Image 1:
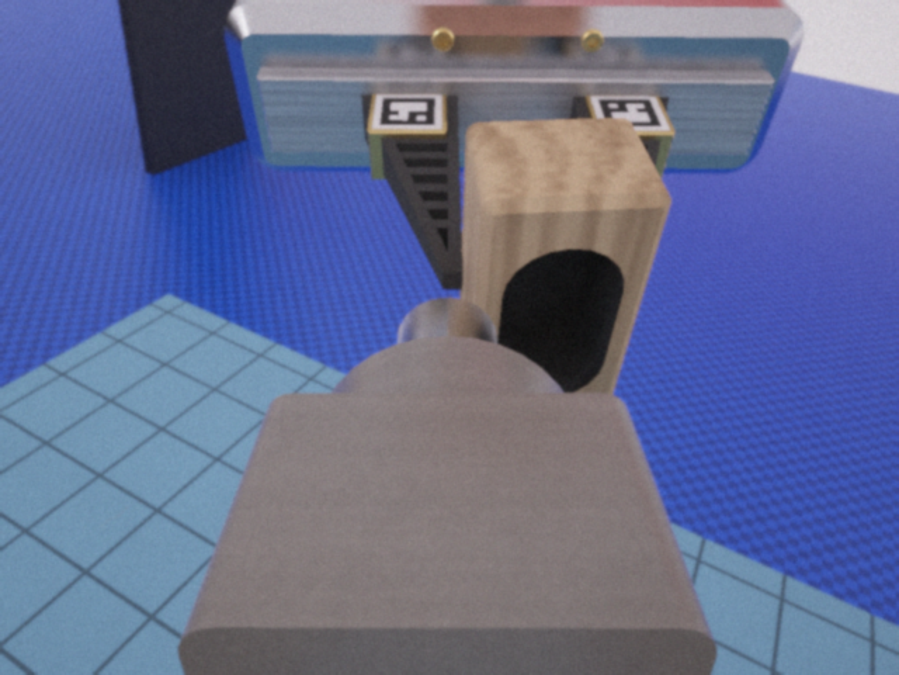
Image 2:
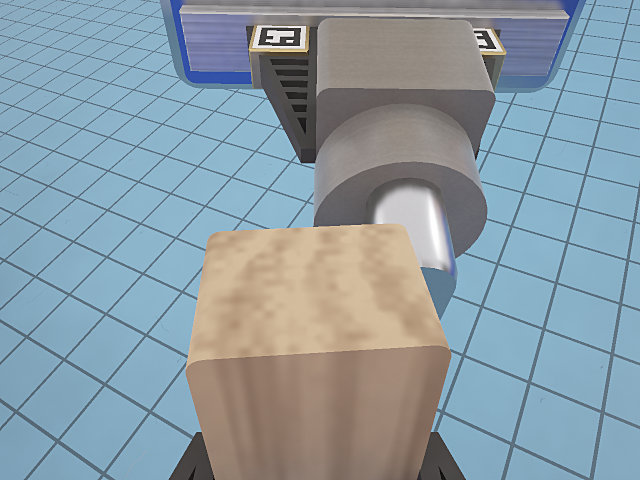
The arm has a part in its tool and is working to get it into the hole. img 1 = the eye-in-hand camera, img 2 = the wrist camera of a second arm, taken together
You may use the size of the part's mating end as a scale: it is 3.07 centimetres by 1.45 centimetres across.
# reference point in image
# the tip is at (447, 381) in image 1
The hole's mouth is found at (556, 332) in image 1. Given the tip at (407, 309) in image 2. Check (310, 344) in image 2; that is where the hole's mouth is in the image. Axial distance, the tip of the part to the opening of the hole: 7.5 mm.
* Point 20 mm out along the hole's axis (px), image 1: (583, 436)
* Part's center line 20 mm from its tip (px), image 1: (447, 472)
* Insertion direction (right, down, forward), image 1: [-0.08, -0.71, 0.70]
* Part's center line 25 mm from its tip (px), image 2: (395, 203)
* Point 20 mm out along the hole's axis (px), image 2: (303, 263)
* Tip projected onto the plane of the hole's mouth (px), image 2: (417, 342)
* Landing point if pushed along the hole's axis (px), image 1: (443, 344)
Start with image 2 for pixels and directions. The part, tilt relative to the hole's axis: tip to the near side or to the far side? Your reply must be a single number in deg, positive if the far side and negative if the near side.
15
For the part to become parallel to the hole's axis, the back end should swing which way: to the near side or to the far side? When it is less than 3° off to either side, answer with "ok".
Far side
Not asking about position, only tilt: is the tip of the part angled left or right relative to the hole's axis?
Left
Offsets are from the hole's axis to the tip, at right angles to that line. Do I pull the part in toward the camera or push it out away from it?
Pull it in toward the camera, 5 mm.
